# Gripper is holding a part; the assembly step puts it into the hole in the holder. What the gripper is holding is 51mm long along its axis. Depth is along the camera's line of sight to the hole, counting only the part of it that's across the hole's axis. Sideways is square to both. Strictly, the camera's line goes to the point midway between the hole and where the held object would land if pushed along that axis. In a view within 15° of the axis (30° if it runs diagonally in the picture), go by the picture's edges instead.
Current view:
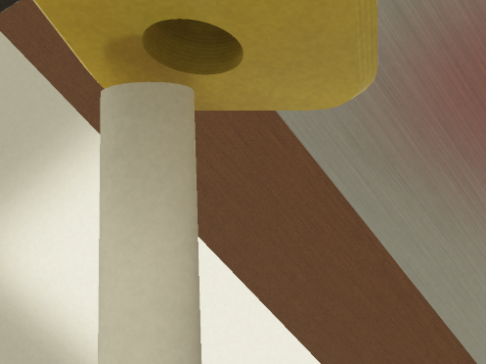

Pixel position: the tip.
(148, 93)
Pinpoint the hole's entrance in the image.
(193, 48)
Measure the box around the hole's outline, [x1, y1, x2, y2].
[141, 19, 243, 74]
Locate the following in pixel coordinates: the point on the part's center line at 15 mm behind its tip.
(149, 256)
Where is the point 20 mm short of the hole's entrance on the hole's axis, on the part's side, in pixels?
(151, 256)
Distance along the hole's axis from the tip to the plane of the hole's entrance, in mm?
4.2 mm
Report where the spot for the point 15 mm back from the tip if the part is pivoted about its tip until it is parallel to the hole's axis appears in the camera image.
(110, 251)
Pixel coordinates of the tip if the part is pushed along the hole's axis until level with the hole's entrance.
(157, 56)
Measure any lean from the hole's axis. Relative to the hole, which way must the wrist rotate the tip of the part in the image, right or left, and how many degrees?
Right, 12 degrees
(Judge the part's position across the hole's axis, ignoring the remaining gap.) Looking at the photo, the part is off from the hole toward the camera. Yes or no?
No
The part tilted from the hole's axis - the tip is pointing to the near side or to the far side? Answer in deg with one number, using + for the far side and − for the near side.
-14
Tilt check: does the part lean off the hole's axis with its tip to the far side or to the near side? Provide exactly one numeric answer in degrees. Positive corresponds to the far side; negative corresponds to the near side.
-14
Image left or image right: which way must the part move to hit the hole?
Image right
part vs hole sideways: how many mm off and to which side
3.1 mm, left
